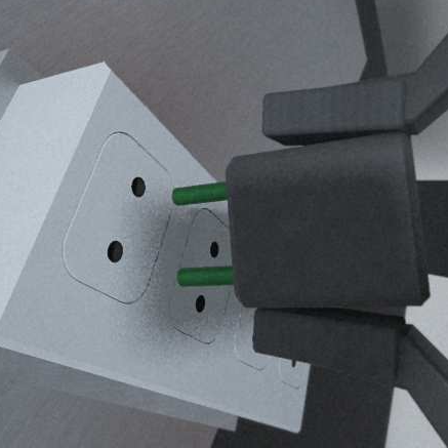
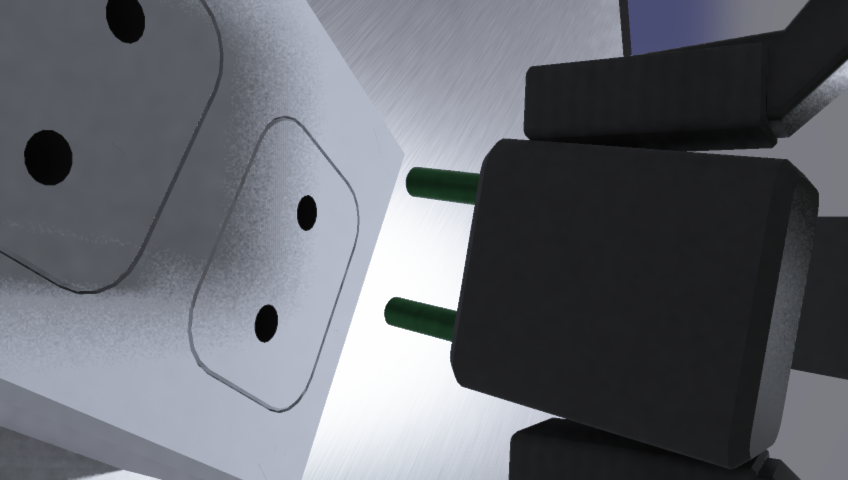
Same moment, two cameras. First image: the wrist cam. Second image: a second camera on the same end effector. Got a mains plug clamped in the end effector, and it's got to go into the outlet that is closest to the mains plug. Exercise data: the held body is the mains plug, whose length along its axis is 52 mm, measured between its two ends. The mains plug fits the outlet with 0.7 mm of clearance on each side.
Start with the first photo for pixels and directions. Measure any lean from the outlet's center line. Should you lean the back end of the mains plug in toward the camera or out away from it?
toward
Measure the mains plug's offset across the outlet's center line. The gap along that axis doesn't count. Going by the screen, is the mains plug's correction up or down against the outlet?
The correction is up on the screen.
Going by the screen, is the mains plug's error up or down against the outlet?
The error is down on the screen.
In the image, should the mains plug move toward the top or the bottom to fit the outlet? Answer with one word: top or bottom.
top
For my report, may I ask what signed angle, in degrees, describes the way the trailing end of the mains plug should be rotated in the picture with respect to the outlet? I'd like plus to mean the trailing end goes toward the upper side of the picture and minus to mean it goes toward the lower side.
-6°
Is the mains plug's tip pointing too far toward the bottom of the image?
Yes
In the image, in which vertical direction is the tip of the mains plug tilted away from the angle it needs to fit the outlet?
Down
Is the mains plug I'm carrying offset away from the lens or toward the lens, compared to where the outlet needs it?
It's offset toward the lens.
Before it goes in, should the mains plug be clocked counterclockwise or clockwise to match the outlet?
clockwise
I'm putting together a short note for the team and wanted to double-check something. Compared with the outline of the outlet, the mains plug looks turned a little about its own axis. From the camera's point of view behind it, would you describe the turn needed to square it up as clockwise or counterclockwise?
Clockwise
